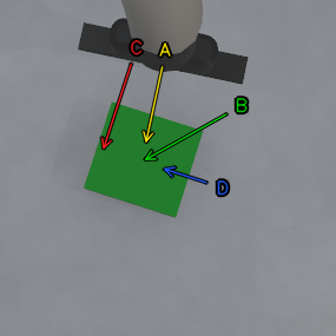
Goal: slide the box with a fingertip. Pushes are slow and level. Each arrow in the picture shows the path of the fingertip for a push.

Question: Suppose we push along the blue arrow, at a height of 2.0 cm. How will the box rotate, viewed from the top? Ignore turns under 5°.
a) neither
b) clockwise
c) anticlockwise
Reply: a
